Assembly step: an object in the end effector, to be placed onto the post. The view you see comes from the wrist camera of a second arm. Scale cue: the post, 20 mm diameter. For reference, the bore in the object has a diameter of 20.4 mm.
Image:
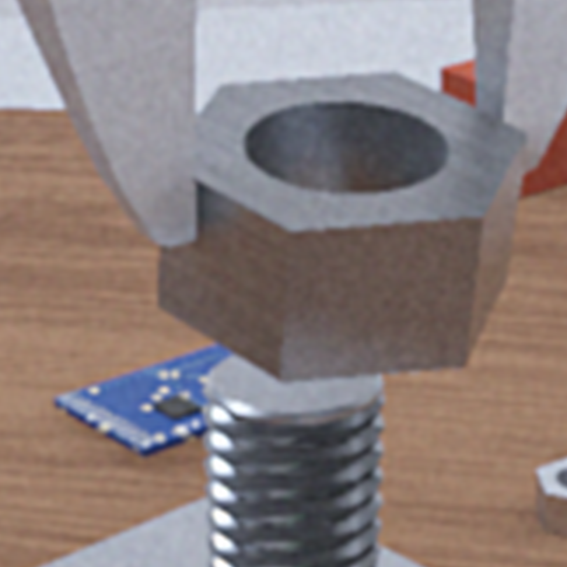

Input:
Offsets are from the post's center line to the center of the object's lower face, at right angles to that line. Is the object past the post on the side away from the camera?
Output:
No
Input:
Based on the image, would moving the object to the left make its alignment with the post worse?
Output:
No
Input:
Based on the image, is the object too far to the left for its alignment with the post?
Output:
No
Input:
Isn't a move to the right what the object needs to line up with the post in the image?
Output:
No
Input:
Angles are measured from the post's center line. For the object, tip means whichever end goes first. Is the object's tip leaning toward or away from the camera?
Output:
It's leaning away from the camera.
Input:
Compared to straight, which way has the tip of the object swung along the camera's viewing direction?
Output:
Away from the camera
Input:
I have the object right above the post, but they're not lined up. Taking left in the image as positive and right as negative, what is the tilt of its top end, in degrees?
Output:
-4°
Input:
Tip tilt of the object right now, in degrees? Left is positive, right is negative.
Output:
+4°
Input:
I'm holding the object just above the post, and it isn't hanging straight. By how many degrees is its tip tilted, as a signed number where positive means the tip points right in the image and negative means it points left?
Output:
-4°
